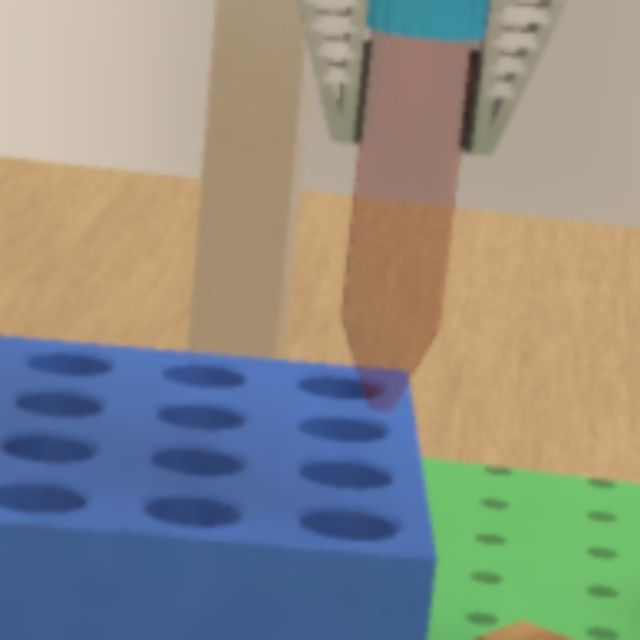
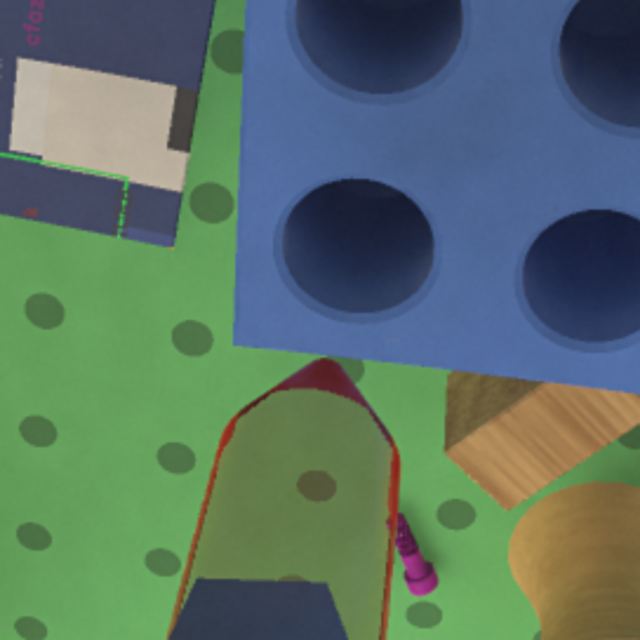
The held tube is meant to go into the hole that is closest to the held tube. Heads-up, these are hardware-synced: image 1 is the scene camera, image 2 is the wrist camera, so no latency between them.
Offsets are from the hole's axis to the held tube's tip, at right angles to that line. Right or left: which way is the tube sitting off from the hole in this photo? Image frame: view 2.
left

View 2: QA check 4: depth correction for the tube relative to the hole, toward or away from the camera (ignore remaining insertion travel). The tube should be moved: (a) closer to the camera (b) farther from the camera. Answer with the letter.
a

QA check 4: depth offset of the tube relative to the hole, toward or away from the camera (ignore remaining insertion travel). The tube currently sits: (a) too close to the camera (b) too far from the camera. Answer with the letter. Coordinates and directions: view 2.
b

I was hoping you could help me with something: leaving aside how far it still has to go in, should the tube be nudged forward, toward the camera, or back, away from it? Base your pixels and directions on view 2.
forward
